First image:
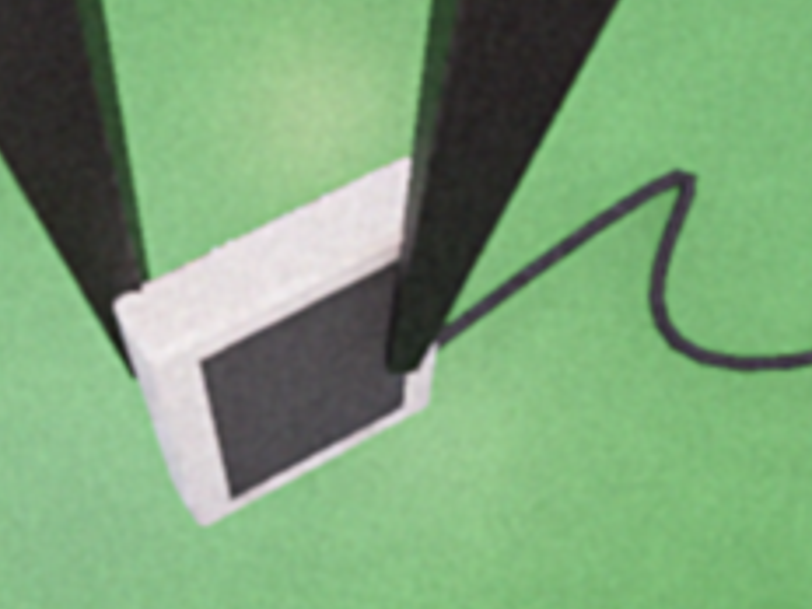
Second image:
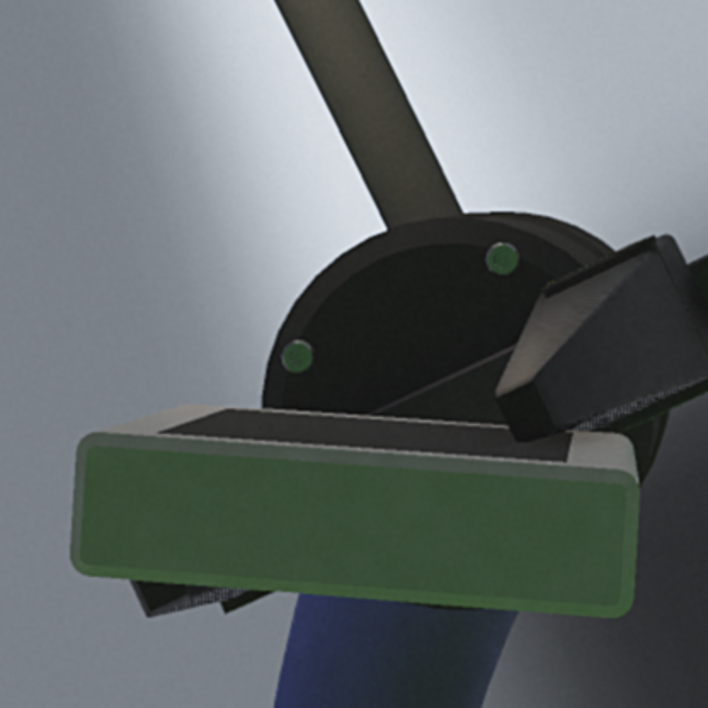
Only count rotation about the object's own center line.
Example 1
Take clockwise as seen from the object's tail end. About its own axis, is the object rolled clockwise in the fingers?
no
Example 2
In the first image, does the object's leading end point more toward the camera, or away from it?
away
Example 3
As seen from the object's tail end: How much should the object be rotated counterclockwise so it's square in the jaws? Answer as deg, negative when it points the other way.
-29.0
